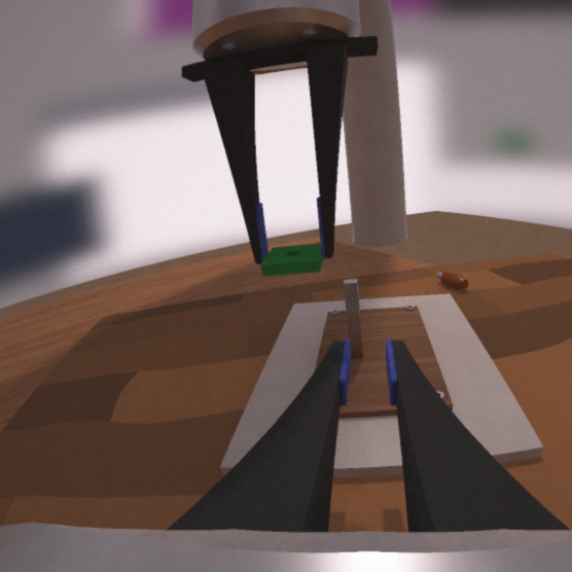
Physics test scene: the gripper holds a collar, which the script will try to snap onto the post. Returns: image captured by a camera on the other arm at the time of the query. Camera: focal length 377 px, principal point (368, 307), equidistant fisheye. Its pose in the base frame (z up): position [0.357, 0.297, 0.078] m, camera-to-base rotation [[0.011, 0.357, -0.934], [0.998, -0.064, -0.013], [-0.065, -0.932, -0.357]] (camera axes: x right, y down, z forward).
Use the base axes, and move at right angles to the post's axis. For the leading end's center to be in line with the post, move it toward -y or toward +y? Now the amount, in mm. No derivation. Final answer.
25.1 mm +y
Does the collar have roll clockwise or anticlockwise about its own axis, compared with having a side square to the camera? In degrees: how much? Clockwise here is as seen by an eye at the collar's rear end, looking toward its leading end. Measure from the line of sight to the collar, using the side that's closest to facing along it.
12° clockwise
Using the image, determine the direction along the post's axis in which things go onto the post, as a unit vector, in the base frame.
[0.00, 0.00, -1.00]
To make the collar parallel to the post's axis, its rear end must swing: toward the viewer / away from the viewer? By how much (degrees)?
5° away
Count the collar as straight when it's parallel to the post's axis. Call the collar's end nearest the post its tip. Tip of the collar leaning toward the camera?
No
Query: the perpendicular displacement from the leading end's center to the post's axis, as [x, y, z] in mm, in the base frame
[-0.1, 25.1, 0.0]
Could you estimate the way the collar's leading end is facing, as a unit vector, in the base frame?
[-0.09, 0.00, -1.00]
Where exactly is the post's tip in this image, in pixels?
(350, 281)
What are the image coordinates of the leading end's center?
(295, 264)
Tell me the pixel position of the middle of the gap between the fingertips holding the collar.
(295, 259)
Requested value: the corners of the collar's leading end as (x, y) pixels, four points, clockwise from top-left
(274, 257), (325, 253), (320, 272), (261, 276)
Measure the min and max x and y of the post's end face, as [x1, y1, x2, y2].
[343, 278, 357, 283]
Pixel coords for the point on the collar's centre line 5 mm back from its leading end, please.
(294, 254)
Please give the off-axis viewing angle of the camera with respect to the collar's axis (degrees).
71
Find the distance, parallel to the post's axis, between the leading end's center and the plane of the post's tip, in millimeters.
10.2 mm
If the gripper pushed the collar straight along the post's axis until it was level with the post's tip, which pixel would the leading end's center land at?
(298, 285)
